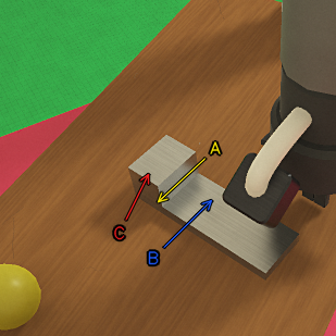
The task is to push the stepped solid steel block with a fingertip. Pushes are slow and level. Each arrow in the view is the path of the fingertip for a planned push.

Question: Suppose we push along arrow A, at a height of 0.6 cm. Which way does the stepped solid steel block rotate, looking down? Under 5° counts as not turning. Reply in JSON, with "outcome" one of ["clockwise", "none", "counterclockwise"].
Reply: {"outcome": "counterclockwise"}
